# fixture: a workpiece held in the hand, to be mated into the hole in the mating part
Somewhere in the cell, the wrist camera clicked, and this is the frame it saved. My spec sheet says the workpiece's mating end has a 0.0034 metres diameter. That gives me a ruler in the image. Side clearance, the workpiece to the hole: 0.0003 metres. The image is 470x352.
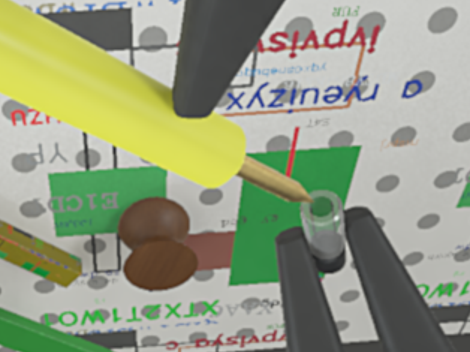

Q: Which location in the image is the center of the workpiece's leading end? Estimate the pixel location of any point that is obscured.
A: [312, 201]

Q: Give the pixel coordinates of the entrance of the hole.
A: [321, 206]

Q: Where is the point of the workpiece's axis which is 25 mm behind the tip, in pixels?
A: [203, 146]

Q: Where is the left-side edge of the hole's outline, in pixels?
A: [308, 208]

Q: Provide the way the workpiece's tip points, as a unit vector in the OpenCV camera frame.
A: [0.79, 0.31, 0.54]

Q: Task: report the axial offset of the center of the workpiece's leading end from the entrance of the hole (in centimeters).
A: 0.2 cm

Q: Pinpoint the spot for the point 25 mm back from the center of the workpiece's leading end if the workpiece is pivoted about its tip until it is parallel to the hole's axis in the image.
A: [297, 115]

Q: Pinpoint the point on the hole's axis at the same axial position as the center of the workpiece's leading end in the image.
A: [320, 200]

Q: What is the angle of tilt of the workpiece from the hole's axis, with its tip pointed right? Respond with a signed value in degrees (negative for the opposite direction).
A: 32.9

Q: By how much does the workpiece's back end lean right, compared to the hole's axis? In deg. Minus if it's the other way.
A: -32.9

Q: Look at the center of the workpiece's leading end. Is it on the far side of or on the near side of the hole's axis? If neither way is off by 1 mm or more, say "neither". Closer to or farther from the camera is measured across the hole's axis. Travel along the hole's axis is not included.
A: neither

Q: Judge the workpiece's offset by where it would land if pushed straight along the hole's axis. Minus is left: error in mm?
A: -1 mm

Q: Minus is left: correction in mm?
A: 1 mm

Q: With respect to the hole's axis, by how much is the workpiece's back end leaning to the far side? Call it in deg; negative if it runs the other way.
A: 1.2

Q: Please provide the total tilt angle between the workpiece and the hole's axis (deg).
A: 32.9°
